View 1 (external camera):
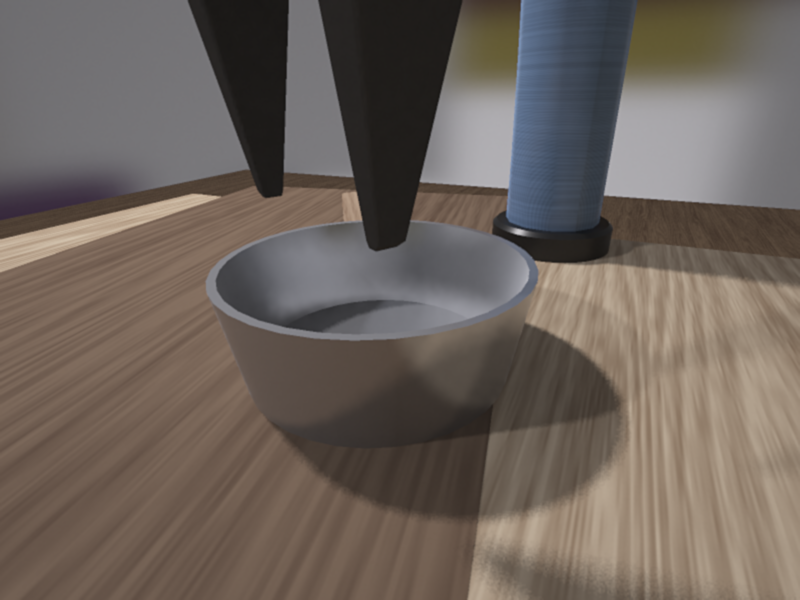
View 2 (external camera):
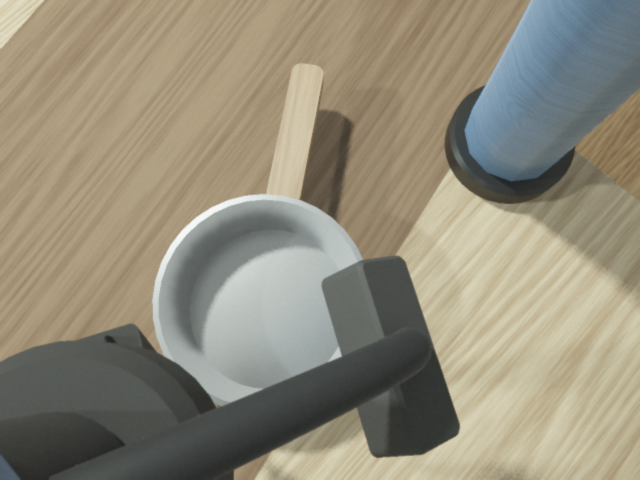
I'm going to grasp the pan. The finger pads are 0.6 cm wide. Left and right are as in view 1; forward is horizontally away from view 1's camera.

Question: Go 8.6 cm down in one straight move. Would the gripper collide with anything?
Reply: Yes.
